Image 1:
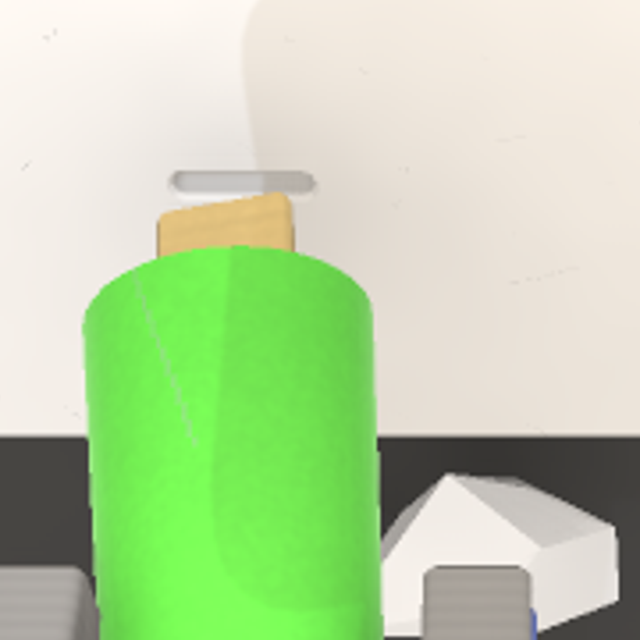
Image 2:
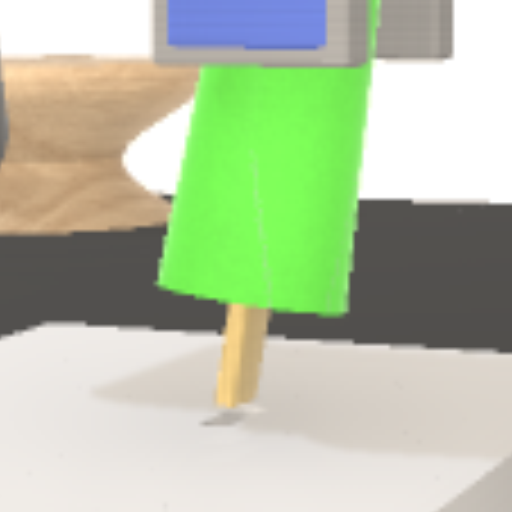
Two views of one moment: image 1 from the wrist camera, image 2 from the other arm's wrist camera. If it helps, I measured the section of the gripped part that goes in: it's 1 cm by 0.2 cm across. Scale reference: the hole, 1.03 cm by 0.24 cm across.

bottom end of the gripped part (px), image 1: (224, 210)
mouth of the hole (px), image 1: (242, 186)
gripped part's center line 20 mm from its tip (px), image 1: (234, 446)
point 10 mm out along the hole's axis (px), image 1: (229, 287)
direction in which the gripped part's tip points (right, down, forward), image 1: [-0.12, -0.86, 0.49]
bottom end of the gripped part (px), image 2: (235, 401)
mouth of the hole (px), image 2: (233, 416)
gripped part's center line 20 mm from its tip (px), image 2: (266, 199)
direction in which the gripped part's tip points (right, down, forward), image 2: [-0.16, 0.99, 0.05]
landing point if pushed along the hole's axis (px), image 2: (235, 418)
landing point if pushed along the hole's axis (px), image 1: (227, 193)

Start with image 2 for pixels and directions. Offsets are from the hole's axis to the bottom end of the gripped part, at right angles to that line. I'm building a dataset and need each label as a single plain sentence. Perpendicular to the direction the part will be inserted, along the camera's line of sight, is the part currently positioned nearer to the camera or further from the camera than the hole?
It is positioned nearer to the camera.

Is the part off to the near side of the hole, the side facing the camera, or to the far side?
near

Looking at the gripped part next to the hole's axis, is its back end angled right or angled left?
right

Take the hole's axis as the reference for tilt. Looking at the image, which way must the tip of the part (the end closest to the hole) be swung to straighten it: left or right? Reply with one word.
right

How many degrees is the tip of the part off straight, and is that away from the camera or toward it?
4°, toward the camera

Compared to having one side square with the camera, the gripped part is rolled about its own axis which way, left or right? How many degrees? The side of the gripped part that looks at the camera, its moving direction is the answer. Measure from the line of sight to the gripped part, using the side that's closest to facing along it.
14° left

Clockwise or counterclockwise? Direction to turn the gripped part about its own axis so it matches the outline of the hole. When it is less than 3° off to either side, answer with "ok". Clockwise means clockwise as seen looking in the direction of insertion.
clockwise

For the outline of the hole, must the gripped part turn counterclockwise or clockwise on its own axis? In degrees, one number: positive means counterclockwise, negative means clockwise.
-8

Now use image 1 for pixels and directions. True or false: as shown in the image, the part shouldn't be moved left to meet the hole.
True

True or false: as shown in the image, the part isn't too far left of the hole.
False

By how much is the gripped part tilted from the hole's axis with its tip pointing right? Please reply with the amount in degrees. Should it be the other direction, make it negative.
-8

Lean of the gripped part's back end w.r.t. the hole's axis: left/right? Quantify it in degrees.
8° right

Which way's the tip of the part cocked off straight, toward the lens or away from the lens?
Toward
